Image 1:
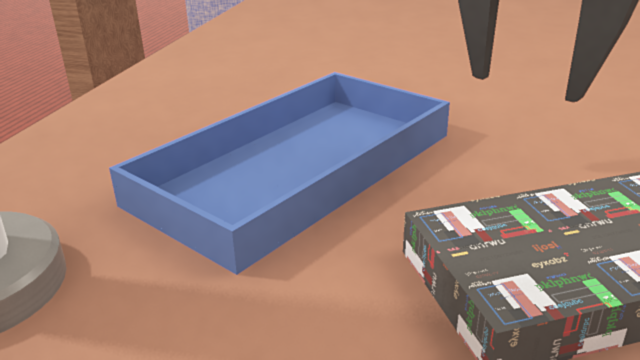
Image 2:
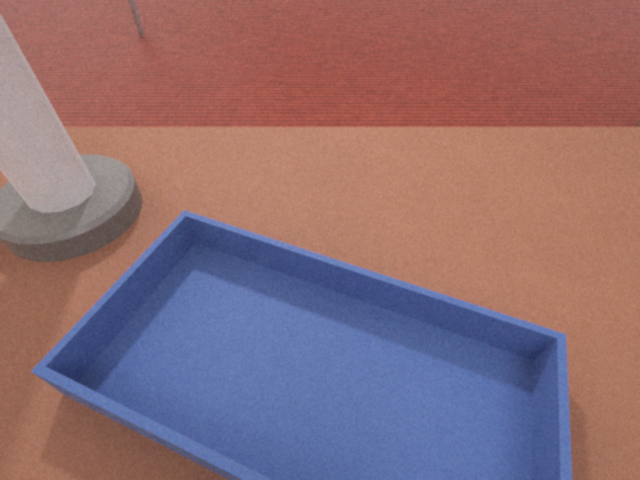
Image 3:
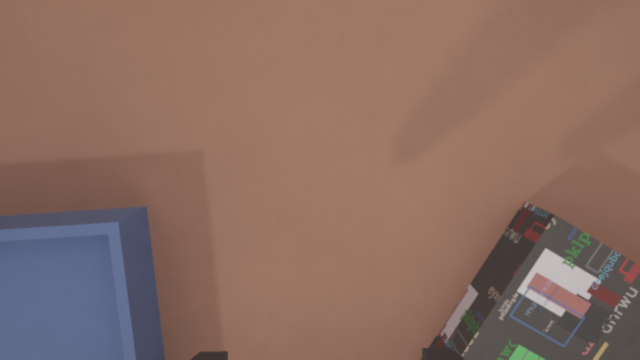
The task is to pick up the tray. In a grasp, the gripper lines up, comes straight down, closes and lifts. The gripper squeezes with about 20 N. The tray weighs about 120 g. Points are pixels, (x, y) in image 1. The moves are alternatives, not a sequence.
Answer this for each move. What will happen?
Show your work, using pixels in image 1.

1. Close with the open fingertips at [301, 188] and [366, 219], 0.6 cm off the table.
Way in: clear.
The fingers overlap it by 2.1 cm from their tips.
Width at the pads: 0.3 cm
Once gripped, the pads press on it head-on.
Weight: about 120 g
Center of mass: [297, 157], 6.1 cm horizontally from the middle of where it's gripped
The pads can hold that.
Answer: It's held firmly, and lifts cleanly.

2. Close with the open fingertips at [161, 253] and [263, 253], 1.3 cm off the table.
Way in: clear.
The fingers overlap it by 1.4 cm from their tips.
They only catch its edge, so the first finger pushes it aside.
Answer: A finger catches its edge, and pushes it aside.

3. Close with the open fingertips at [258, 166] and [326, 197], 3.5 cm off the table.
Way in: clear.
Between the pads: nothing. They close 0.8 cm short of it.
Answer: The fingers miss it, and close on air.

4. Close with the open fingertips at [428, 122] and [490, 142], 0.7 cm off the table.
Way in: a finger hits the tray at [428, 99].
Answer: A finger hits the tray on the way in.

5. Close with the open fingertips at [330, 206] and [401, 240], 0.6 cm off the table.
Way in: a finger hits the tray at [320, 175].
Answer: A finger hits the tray on the way in.
